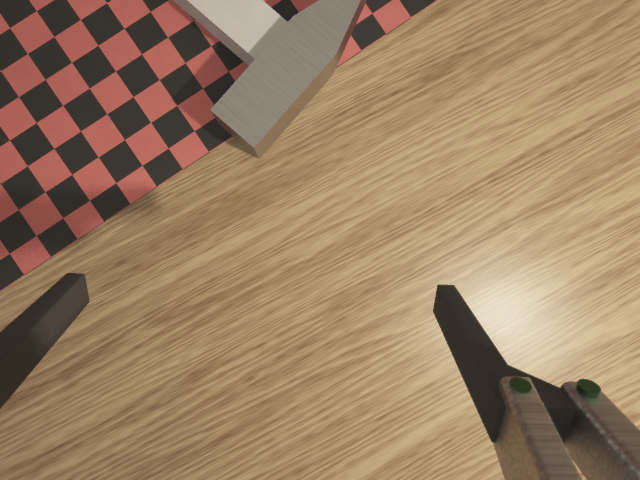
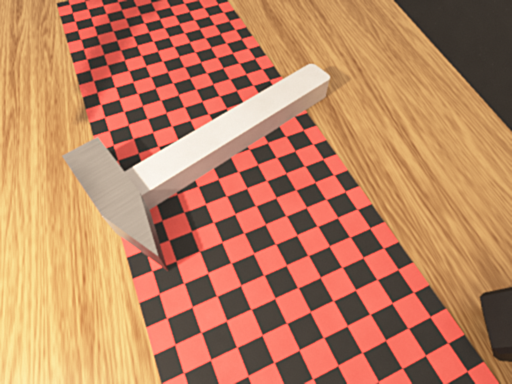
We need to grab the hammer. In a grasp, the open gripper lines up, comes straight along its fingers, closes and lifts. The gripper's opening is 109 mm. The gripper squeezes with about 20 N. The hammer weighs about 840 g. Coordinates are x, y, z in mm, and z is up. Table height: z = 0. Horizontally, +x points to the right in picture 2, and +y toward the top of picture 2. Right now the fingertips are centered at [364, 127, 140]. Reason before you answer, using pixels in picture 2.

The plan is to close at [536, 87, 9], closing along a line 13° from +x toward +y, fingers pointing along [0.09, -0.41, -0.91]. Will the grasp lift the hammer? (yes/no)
Open fingertips: [116, 228] and [251, 201]
Their height above the table: 9 mm
Way in: a finger hits the hammer at [99, 198].
Answer: no
